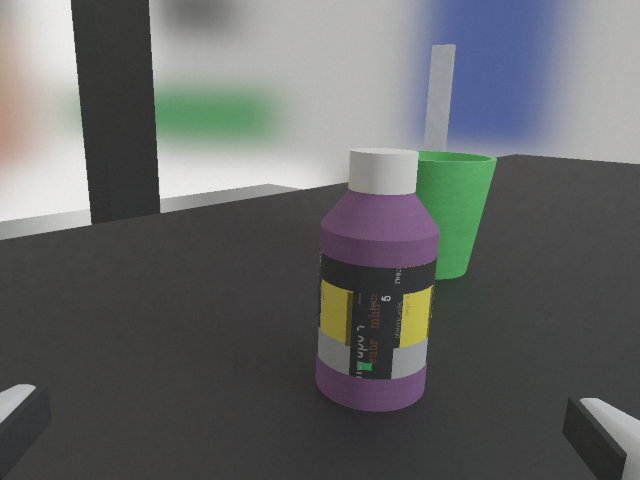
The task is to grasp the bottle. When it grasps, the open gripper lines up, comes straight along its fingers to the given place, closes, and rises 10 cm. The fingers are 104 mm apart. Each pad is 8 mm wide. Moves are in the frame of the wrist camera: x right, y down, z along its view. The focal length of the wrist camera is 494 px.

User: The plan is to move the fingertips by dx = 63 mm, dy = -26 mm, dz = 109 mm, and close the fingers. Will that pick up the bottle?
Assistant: No

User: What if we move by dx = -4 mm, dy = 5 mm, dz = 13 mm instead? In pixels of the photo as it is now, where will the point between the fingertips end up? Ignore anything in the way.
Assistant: (294, 408)
